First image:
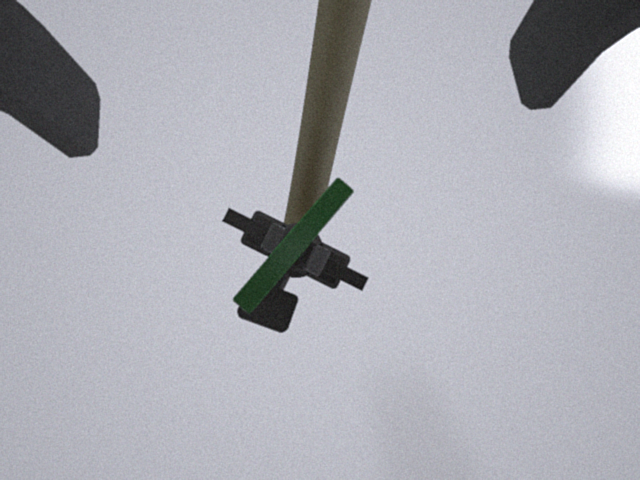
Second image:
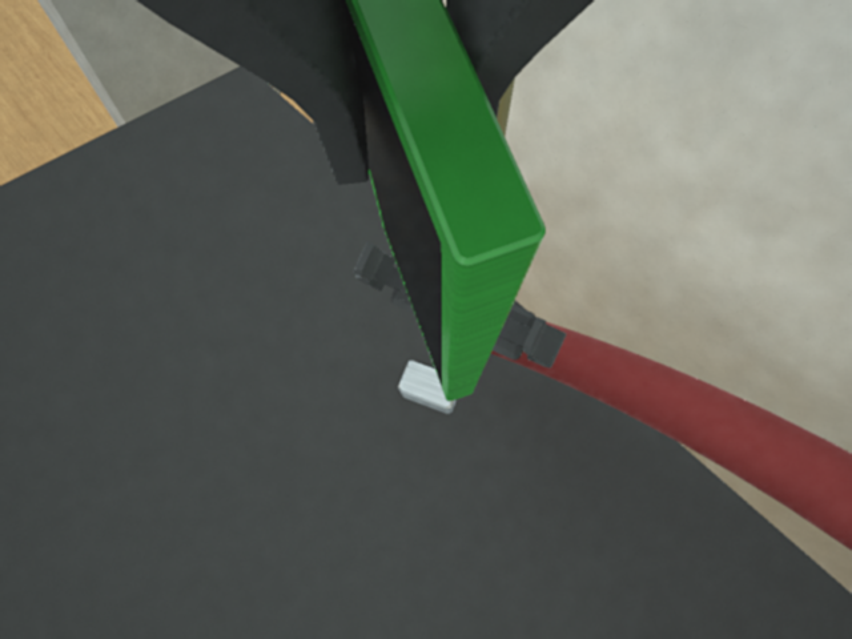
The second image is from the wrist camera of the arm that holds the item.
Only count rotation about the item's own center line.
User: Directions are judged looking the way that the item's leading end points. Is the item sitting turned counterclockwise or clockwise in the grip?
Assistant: Counterclockwise
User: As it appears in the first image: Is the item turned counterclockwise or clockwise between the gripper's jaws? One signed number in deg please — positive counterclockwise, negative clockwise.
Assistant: -14
